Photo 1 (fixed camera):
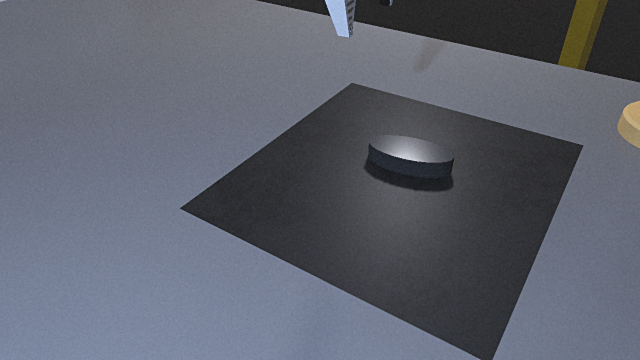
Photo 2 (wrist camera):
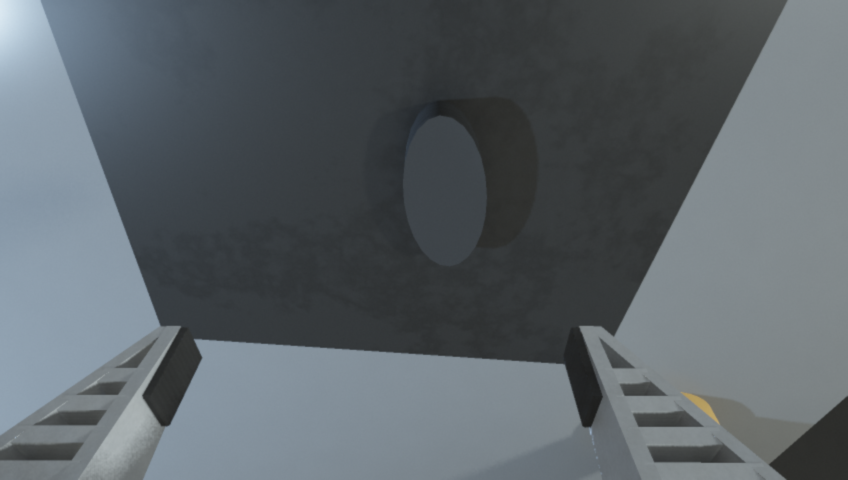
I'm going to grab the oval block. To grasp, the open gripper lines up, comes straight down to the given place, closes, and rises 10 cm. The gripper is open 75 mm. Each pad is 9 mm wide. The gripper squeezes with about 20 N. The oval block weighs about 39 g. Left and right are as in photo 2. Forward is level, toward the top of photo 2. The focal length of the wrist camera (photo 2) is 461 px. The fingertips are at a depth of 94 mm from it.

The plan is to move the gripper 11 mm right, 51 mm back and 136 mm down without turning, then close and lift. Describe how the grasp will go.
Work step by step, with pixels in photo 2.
Open fingertips: [355, 198] and [504, 197]
Their height above the table: 4 mm
Way in: clear.
The fingers overlap it by 14 mm from their tips.
Width at the pads: 37 mm
Once gripped, the pads press on it head-on.
Weight: about 39 g
Center of mass: [444, 189], 8 mm horizontally from the middle of where it's gripped
The pads can hold that.
Answer: It's held firmly, and lifts cleanly.
